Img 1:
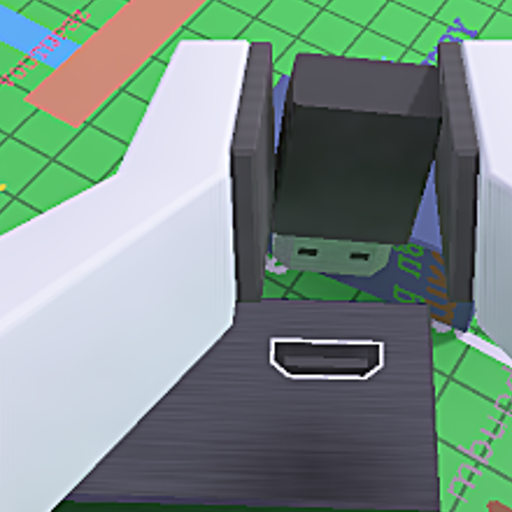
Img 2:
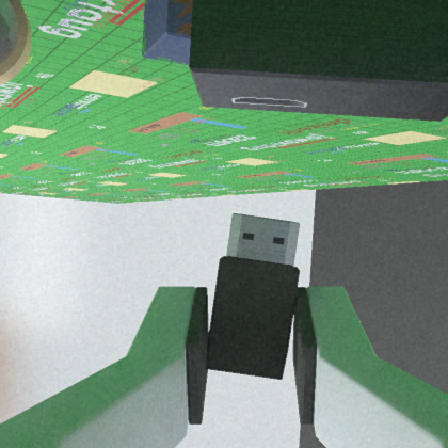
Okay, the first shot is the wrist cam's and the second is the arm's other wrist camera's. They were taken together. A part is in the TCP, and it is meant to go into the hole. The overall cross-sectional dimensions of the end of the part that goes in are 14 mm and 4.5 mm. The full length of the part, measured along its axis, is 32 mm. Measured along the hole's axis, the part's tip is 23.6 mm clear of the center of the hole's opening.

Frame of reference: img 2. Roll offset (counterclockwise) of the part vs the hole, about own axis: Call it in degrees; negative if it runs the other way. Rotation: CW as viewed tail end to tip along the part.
0.0
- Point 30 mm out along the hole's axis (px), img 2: (260, 248)
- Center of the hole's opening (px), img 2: (269, 101)
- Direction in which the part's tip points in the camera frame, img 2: [0.14, -0.99, -0.03]
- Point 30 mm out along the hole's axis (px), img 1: (338, 227)
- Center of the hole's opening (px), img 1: (326, 359)
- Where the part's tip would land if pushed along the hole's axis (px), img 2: (273, 101)
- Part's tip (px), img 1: (329, 258)
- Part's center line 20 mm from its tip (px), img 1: (352, 155)
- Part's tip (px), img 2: (266, 218)
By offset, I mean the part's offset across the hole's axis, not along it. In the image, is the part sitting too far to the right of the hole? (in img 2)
Yes
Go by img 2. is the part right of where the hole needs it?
yes
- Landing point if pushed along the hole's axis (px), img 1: (321, 359)
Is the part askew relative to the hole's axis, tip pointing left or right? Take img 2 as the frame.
Right
